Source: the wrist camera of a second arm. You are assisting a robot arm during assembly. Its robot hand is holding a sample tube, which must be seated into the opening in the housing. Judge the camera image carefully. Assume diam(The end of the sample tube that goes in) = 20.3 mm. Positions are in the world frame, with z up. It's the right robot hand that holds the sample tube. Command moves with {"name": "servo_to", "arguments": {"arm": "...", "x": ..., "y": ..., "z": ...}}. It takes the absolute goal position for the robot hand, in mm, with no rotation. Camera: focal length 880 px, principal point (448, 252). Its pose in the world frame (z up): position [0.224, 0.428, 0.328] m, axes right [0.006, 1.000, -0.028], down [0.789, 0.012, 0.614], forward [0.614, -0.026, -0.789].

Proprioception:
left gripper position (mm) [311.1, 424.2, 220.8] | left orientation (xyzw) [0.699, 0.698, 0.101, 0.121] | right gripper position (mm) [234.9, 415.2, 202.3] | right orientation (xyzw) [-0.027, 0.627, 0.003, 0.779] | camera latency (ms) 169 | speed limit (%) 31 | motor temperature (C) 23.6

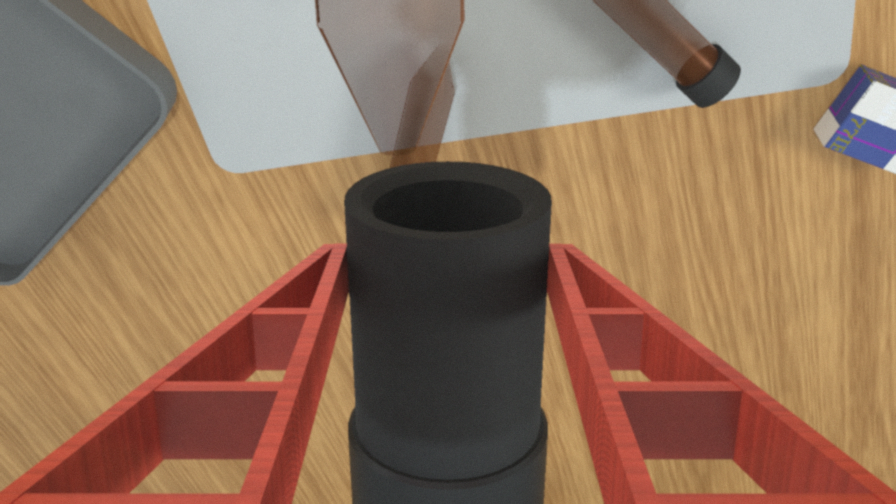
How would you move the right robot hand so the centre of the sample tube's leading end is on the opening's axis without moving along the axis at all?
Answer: {"name": "servo_to", "arguments": {"arm": "right", "x": 235.7, "y": 422.4, "z": 198.6}}

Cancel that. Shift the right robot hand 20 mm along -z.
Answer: {"name": "servo_to", "arguments": {"arm": "right", "x": 234.9, "y": 415.2, "z": 182.3}}
